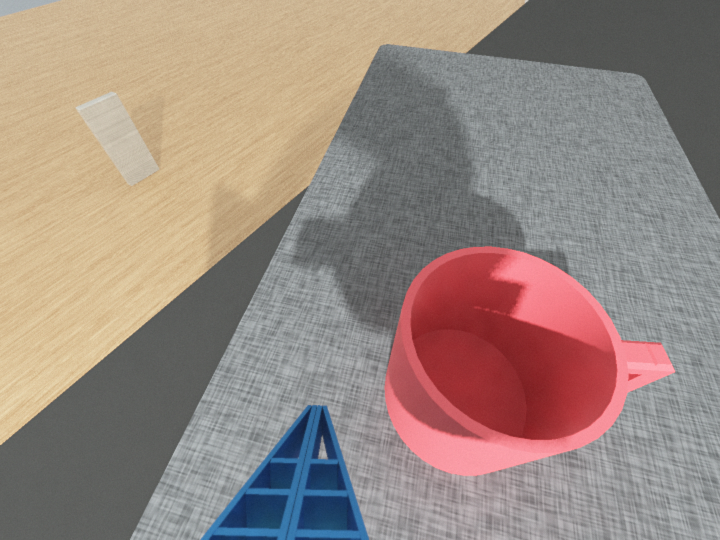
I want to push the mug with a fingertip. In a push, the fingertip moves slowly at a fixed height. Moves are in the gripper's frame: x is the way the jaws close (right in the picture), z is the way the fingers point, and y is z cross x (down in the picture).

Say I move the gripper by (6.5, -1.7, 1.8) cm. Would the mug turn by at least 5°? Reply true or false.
false

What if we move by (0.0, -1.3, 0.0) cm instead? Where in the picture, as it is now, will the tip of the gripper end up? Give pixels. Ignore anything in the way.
(316, 386)

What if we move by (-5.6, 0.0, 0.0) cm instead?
(161, 416)

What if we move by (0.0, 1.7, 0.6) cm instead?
(319, 450)

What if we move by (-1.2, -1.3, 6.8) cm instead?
(311, 321)

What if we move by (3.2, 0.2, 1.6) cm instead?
(401, 401)

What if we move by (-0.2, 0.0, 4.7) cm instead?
(324, 361)
